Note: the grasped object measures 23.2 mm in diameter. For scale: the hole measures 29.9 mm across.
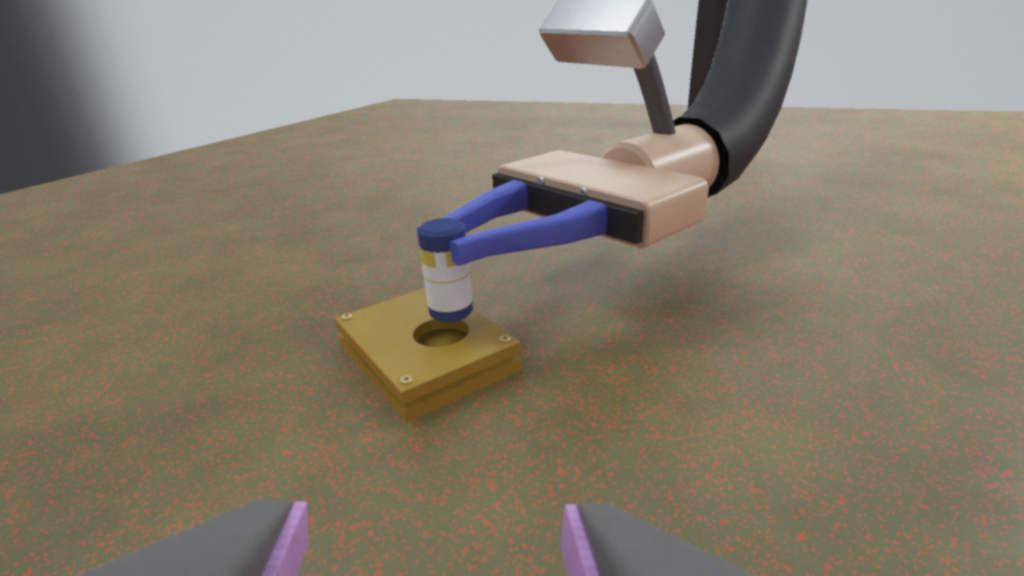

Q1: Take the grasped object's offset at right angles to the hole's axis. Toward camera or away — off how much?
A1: 3.8 mm away from the camera.
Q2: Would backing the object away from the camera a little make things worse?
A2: Yes
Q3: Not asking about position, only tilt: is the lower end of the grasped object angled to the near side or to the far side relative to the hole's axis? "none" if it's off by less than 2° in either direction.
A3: none
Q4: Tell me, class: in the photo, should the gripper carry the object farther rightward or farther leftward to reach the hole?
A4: It should carry it farther leftward.
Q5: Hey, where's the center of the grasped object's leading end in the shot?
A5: (451, 313)
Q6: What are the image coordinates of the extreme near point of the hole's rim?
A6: (442, 346)
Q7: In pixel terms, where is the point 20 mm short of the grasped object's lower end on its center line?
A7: (447, 279)
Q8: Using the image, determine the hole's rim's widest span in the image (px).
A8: 57
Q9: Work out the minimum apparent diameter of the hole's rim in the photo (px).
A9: 28
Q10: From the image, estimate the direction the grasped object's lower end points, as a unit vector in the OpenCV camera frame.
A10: [0.06, 0.89, 0.46]
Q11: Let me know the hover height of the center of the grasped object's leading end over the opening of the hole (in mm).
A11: 8.0
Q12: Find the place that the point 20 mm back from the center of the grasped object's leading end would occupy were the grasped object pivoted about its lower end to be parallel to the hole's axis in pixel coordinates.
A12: (447, 279)
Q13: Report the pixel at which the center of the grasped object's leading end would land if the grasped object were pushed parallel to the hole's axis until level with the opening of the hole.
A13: (452, 326)
